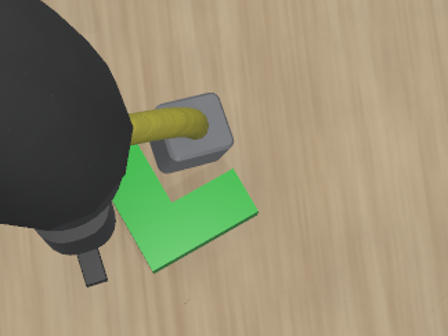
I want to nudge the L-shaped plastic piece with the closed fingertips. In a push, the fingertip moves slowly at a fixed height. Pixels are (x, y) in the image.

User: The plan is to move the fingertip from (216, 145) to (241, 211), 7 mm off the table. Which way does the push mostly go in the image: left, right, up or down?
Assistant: down

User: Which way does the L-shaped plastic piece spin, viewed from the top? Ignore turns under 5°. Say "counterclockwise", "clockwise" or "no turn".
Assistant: clockwise
